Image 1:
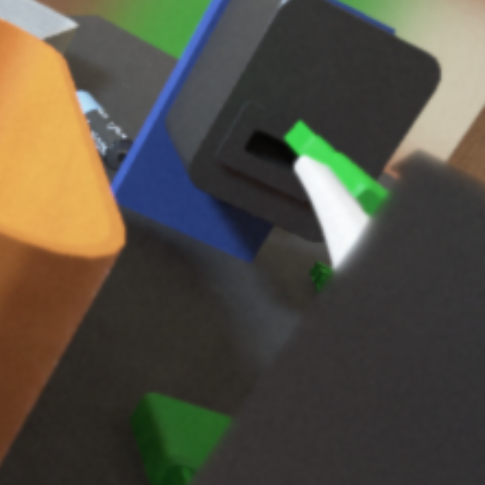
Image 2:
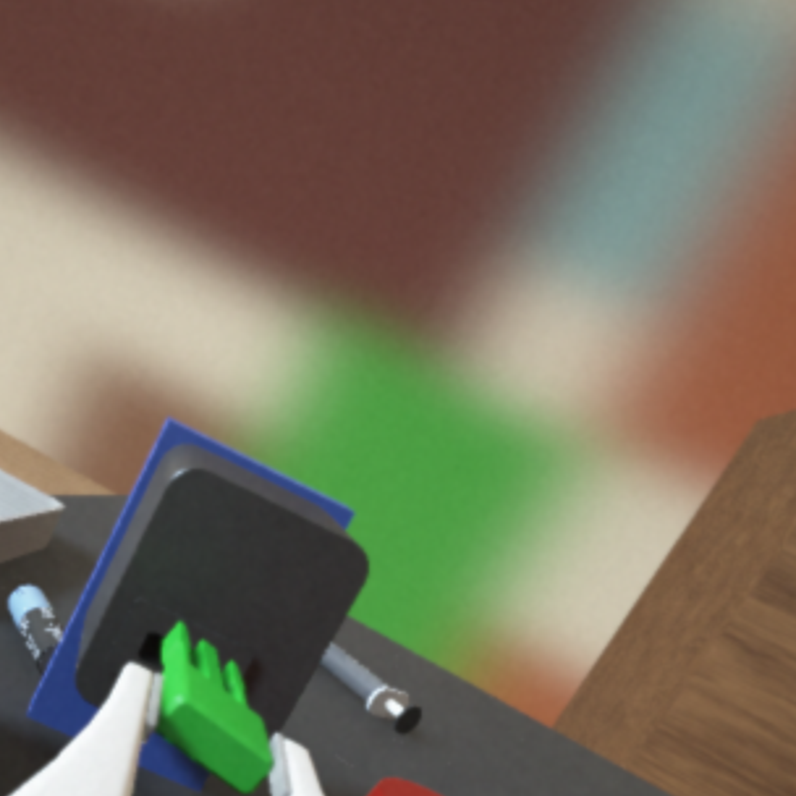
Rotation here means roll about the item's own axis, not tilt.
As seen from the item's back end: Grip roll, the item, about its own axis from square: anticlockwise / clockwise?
Clockwise

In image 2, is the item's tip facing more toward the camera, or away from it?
Away

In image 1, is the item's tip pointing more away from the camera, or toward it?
Away

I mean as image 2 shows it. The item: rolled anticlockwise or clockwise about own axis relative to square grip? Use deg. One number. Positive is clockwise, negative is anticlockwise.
+12

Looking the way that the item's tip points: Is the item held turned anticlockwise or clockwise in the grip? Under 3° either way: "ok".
Clockwise

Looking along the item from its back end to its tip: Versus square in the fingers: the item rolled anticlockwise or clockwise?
Clockwise
